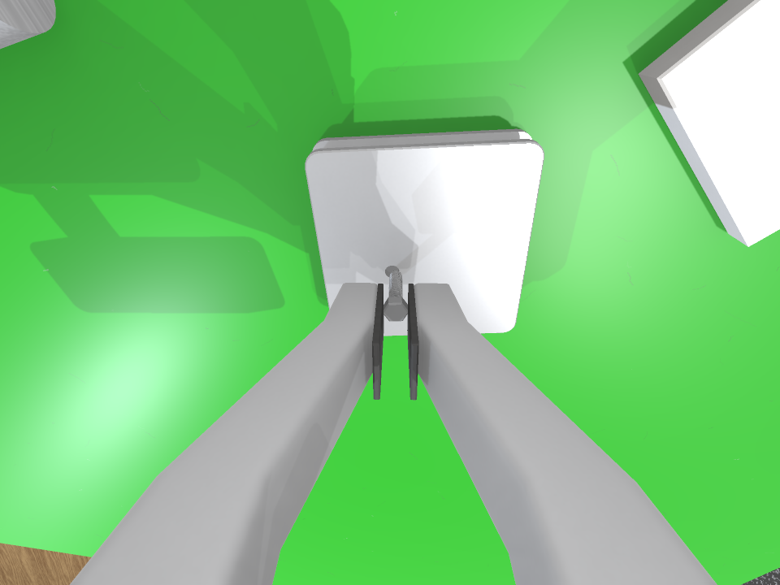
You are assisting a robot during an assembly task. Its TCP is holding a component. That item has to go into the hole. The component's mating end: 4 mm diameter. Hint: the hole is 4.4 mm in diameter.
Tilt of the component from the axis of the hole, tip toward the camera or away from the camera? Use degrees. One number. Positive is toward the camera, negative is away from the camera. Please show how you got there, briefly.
Tip at [395, 275]
10 mm back along its center line: [395, 295]
If it were straight, that would be at [395, 295]
The difference has a component of 0.0 px toward the camera
At about 2.89 px/mm, that's 0.0 / 2.89 = 0.0 mm
Its tail end leans asin(0.0 / 10) = 0° that way
Answer: 0

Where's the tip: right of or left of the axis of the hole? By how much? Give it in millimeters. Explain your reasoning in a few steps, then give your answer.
Tip at [395, 275], hole at [392, 271]
Gap along the axis ≈ 1.2 mm
Pushed straight in, it lands at [395, 273]
Its miss has a component of 3.7 px right
Scale that way ≈ 3.28 px/mm
Offset = 3.7 / 3.28 = 1.1 mm
Answer: Right, 1.1 mm
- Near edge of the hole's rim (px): [392, 265]
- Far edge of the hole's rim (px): [392, 277]
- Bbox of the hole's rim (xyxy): [385, 265, 399, 277]
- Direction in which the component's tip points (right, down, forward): [0.02, -0.57, 0.82]
